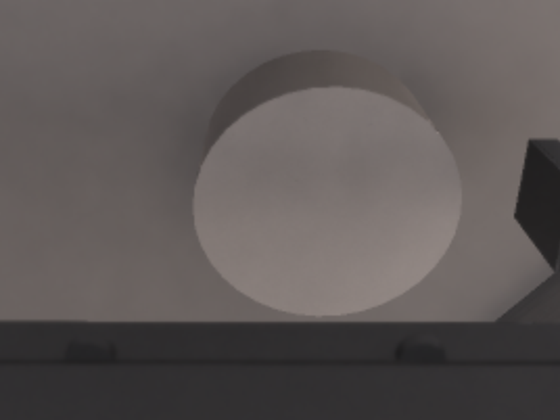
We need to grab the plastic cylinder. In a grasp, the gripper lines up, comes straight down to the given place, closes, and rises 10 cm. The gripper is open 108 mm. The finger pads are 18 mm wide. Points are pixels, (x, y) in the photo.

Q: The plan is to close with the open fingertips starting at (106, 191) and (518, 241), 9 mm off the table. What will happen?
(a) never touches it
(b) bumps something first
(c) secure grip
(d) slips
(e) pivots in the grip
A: c
